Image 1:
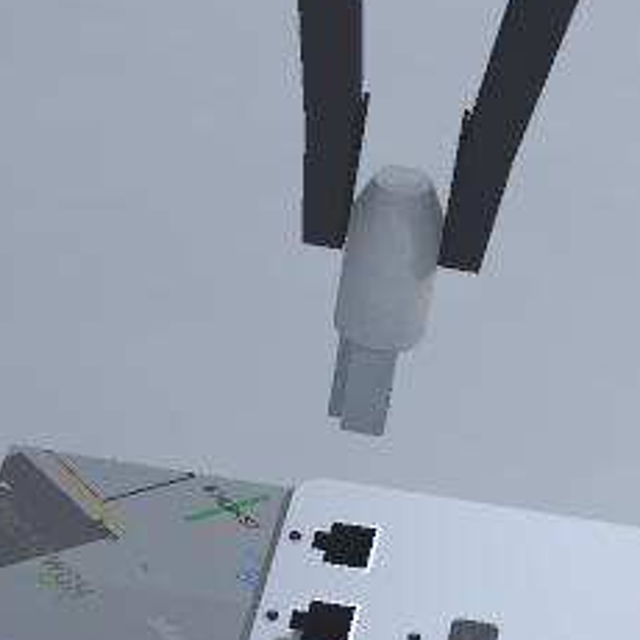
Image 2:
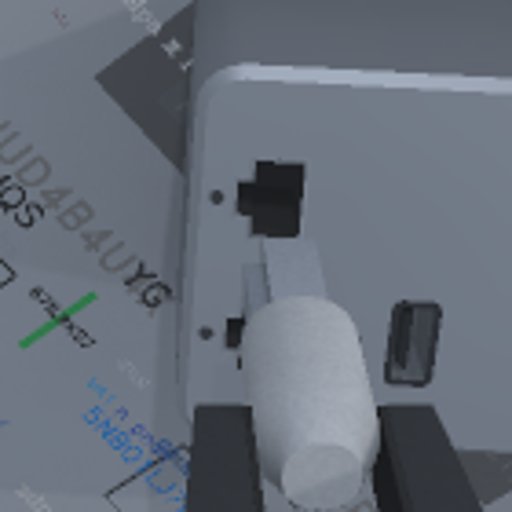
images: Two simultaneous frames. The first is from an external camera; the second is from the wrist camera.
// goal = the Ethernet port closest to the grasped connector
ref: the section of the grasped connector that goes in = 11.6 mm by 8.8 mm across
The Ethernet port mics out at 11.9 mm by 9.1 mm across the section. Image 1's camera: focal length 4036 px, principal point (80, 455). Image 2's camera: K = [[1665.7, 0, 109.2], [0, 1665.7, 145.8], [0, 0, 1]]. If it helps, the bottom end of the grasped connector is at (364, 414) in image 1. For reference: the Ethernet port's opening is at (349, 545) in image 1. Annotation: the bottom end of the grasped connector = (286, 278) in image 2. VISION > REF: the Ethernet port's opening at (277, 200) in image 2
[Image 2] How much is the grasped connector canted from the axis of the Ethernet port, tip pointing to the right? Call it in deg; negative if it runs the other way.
-3
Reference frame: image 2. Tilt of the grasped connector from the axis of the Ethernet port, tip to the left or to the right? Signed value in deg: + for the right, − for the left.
-3
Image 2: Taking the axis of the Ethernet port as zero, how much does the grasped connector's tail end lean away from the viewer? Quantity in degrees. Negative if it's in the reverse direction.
0
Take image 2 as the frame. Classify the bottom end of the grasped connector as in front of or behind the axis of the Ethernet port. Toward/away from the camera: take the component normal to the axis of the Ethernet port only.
In front
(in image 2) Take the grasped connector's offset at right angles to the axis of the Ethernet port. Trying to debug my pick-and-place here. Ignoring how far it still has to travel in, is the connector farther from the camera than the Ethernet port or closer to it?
Closer
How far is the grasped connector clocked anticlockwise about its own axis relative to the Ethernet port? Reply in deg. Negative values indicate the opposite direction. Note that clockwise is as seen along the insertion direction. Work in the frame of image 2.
+2
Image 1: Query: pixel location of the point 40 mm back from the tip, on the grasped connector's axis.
(403, 181)
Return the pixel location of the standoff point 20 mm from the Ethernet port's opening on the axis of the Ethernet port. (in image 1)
(361, 434)
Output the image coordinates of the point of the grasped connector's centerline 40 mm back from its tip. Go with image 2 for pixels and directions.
(322, 475)
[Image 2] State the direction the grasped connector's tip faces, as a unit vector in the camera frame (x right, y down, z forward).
[0.00, -0.45, 0.89]
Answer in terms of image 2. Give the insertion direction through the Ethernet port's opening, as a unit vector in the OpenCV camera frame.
[0.05, -0.45, 0.89]
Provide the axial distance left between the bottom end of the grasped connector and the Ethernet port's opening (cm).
2.3 cm
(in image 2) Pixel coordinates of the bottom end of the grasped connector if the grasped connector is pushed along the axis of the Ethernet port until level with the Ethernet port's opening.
(278, 193)
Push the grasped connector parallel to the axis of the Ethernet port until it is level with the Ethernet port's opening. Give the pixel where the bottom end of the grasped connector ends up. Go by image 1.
(350, 542)
